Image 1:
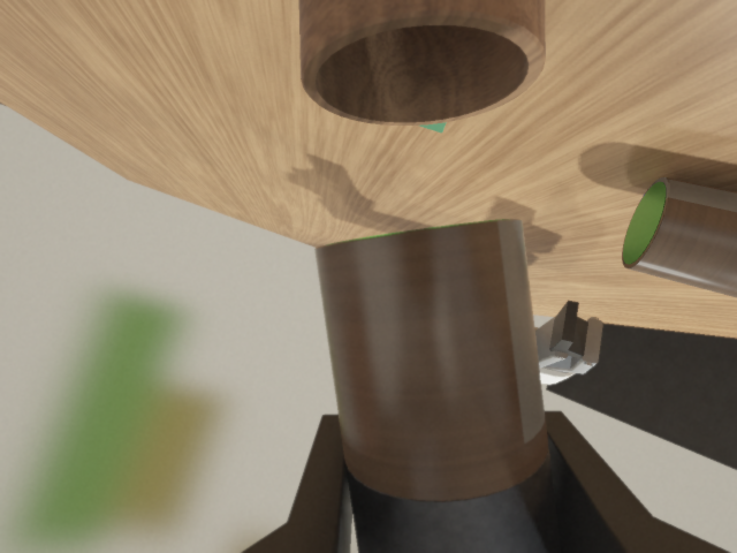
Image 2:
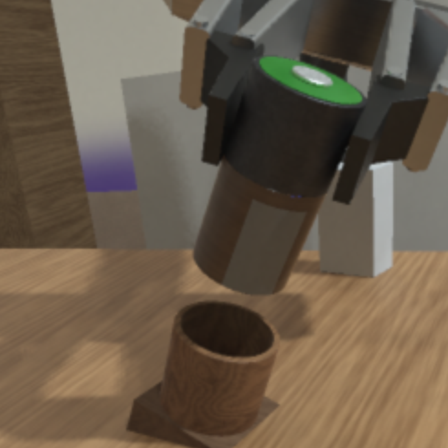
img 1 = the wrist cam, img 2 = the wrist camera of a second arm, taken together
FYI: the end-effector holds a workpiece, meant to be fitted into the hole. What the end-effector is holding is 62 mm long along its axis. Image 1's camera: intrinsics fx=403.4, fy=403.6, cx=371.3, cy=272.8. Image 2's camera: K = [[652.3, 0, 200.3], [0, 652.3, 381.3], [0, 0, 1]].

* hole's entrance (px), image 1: (418, 86)
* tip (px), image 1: (415, 233)
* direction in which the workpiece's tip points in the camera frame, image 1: [-0.14, -0.99, -0.05]
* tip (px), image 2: (240, 266)
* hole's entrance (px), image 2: (227, 329)
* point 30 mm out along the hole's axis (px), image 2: (246, 252)
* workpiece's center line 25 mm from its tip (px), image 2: (265, 198)
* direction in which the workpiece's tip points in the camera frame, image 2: [-0.28, 0.72, 0.64]
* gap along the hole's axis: 0.0242 m
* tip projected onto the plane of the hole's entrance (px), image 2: (225, 327)
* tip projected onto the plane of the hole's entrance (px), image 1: (412, 84)

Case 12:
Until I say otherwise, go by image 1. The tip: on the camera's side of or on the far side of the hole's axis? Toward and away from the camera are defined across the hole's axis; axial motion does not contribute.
camera's side

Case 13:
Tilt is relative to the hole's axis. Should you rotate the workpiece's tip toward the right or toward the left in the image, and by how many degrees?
Toward the right, 6°

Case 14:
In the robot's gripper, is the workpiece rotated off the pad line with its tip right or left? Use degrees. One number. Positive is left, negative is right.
+7

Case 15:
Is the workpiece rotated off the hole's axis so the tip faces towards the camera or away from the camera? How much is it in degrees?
3° towards

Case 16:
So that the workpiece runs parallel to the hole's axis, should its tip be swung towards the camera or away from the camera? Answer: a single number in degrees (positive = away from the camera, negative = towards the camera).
+3

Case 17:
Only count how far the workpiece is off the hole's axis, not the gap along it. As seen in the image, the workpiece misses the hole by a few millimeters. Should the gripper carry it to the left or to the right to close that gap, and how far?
To the right, 1.1 mm

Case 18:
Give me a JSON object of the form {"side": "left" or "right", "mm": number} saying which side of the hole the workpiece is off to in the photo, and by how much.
{"side": "left", "mm": 1.1}

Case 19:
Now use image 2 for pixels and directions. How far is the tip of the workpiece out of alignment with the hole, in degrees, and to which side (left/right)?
6 degrees, left

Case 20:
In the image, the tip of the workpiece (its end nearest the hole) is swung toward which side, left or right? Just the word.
left

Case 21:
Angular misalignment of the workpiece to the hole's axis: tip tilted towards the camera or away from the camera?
away
